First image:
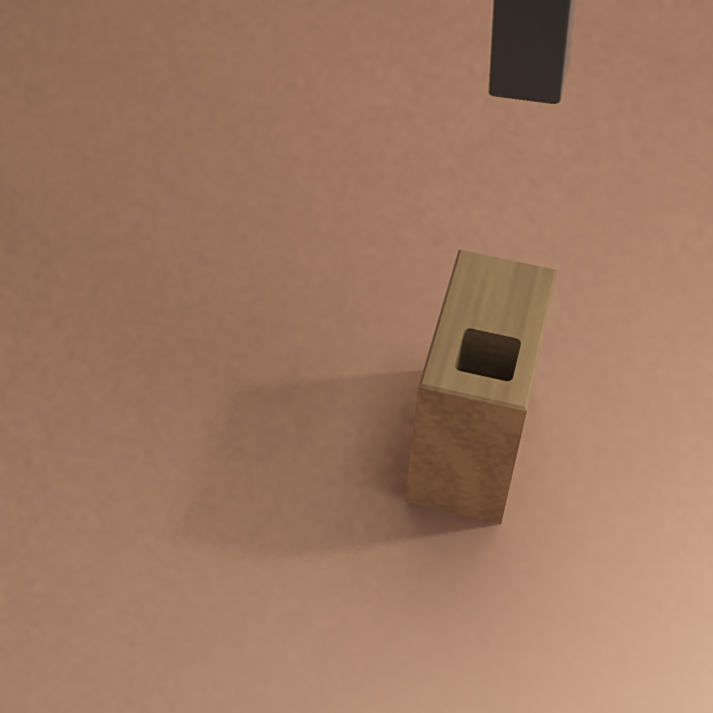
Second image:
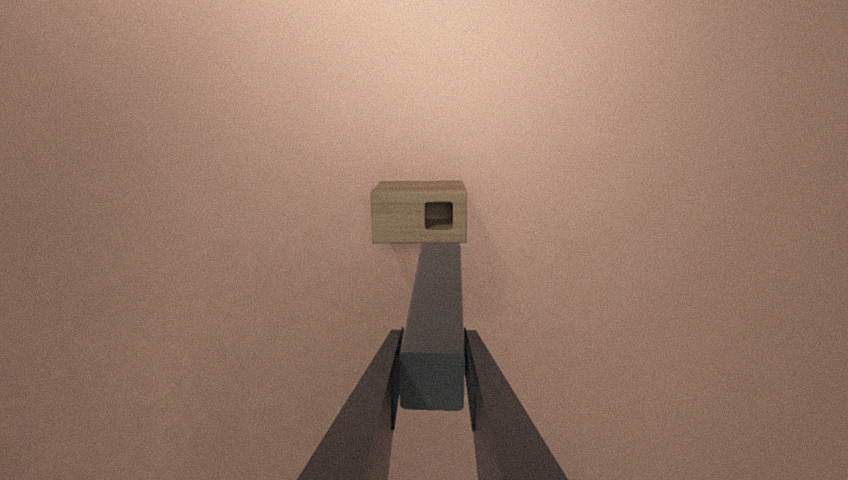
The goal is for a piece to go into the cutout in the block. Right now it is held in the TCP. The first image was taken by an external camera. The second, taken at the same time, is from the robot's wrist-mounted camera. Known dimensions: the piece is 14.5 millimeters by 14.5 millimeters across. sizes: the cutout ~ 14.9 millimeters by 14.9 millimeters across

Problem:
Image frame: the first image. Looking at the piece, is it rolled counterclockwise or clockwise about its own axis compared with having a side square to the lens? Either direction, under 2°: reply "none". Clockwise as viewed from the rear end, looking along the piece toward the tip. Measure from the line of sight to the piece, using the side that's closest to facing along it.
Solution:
Clockwise

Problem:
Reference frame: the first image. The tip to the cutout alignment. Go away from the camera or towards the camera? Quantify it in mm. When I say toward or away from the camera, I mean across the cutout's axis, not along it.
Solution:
0.0 mm

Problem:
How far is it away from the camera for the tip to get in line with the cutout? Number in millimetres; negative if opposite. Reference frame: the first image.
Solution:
0.0

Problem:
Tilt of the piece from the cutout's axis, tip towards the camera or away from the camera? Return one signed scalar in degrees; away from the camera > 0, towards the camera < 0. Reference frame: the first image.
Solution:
-2.4

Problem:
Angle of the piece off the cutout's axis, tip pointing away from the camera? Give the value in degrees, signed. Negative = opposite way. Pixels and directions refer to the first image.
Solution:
-2.4
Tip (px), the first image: (529, 79)
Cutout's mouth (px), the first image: (488, 354)
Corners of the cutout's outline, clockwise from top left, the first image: (465, 327), (522, 339), (511, 382), (453, 369)
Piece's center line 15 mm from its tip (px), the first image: (534, 14)
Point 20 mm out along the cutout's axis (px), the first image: (497, 300)
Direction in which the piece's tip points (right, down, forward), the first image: [0.03, 0.69, 0.73]
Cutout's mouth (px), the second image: (438, 215)
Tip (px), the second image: (440, 261)
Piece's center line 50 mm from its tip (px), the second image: (436, 322)
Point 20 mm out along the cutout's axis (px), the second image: (439, 223)
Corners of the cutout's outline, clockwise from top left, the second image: (424, 201), (453, 201), (452, 229), (424, 229)
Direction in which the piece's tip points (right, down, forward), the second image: [0.06, -0.30, 0.95]
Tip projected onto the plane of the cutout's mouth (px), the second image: (438, 218)
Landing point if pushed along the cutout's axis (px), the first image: (482, 353)

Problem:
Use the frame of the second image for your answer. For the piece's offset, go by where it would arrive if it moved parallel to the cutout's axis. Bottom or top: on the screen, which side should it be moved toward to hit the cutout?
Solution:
top

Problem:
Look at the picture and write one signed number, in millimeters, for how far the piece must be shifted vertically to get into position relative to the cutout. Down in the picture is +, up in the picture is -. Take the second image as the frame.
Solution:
-1.5 mm
